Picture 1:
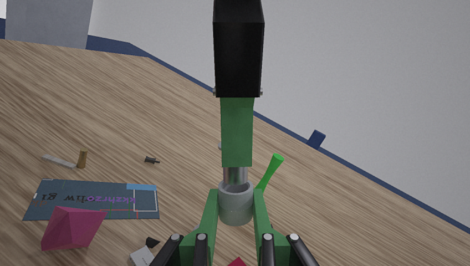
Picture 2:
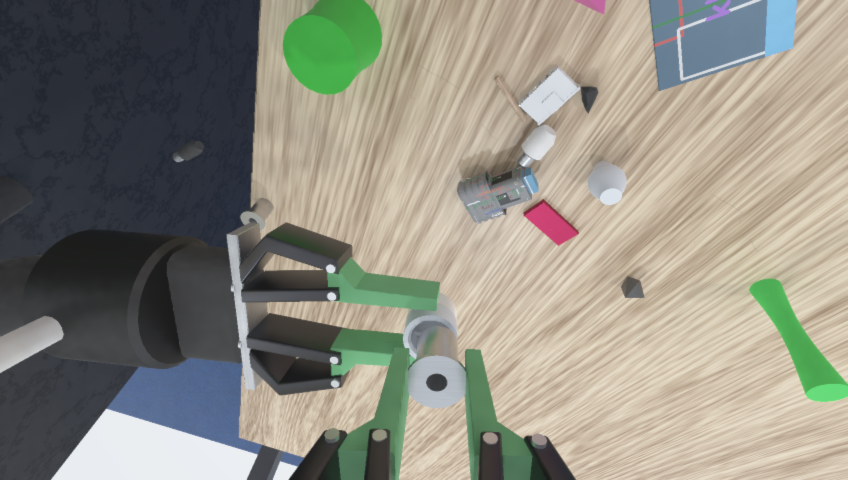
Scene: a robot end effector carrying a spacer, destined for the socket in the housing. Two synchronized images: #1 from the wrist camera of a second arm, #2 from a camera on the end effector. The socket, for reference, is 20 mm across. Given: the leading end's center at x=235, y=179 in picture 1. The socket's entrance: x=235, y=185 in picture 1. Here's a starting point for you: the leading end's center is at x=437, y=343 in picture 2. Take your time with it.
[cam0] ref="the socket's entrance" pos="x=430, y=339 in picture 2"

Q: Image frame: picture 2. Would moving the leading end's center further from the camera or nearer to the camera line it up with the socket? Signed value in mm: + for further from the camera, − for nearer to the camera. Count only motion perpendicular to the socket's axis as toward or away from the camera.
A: 0.2

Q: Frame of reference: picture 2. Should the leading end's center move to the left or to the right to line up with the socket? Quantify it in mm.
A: Left, 3.8 mm

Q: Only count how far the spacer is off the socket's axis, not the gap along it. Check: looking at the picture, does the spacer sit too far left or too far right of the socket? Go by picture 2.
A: Too far right

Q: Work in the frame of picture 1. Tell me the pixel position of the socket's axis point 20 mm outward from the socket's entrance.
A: x=235, y=161

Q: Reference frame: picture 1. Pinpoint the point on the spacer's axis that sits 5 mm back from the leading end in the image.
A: x=235, y=173

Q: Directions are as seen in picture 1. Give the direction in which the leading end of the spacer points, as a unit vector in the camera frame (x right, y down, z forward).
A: [0.00, 0.97, 0.26]

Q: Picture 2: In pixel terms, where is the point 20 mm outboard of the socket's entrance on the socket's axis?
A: x=429, y=364

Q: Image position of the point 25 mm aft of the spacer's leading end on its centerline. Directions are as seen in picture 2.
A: x=436, y=376

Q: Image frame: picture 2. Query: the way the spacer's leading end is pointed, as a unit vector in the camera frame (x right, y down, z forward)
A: [0.03, -0.31, 0.95]

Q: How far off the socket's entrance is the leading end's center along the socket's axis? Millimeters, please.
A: 3.4 mm

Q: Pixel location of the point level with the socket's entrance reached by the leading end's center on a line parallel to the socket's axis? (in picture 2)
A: x=437, y=339

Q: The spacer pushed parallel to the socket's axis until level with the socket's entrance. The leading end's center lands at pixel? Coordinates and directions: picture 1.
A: x=235, y=183
